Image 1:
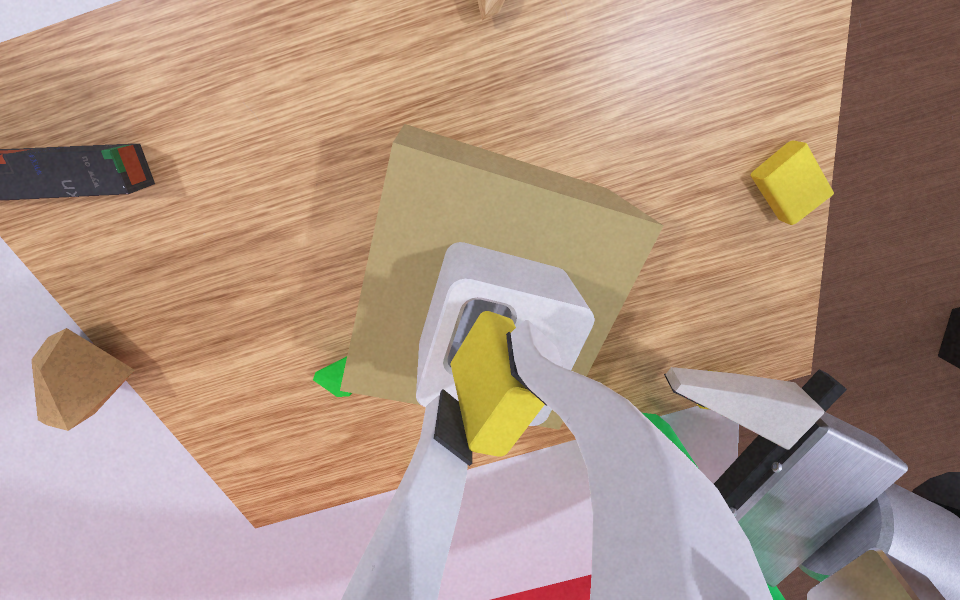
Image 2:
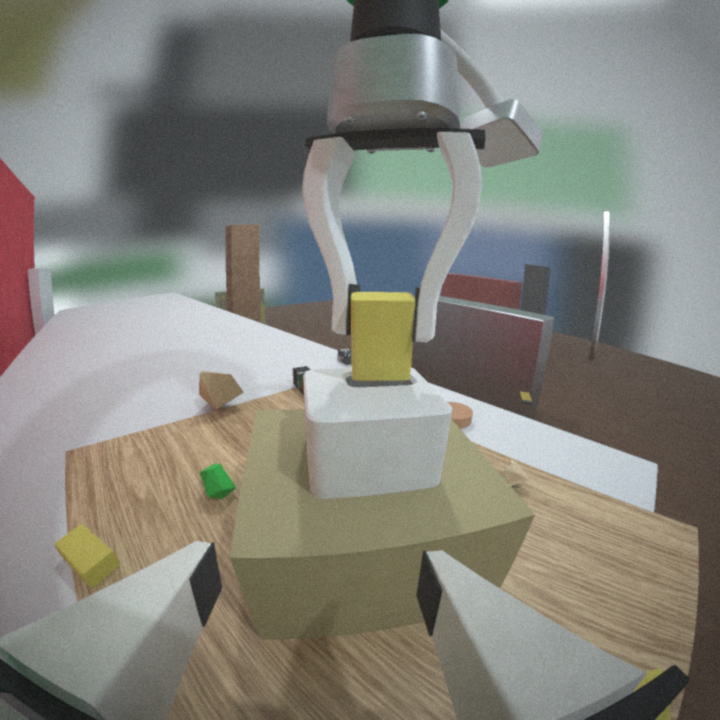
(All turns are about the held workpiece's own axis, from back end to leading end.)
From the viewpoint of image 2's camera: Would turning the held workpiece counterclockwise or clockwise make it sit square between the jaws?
clockwise
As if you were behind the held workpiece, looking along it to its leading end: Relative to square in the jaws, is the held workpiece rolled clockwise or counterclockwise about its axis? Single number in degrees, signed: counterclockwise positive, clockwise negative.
17.2
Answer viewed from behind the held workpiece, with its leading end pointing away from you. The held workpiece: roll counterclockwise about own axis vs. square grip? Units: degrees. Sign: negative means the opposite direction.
17.2
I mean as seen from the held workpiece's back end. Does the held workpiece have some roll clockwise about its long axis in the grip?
no
